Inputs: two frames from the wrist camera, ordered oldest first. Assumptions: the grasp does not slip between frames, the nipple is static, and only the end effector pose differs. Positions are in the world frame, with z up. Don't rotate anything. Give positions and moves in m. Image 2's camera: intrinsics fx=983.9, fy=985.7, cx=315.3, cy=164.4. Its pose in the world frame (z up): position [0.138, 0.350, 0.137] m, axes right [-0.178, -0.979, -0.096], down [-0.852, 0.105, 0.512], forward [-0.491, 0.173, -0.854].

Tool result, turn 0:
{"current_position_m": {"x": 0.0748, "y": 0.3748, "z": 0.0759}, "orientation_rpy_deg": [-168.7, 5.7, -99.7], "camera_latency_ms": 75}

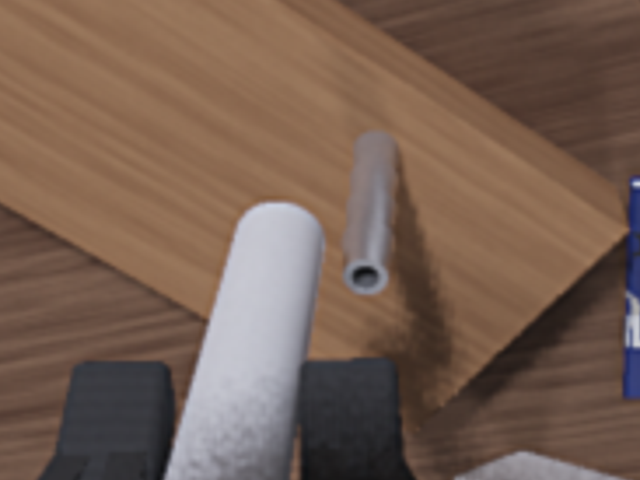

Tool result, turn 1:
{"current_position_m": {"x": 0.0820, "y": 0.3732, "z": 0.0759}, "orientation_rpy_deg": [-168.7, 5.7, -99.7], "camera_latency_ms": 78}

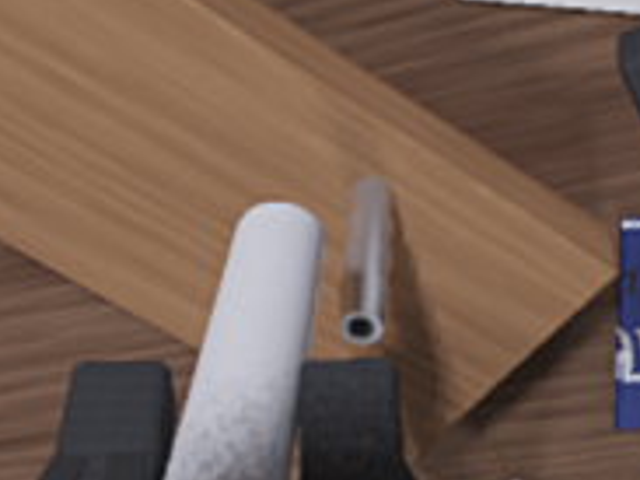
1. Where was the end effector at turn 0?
{"x": 0.0748, "y": 0.3748, "z": 0.0759}
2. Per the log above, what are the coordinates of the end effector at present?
{"x": 0.0820, "y": 0.3732, "z": 0.0759}
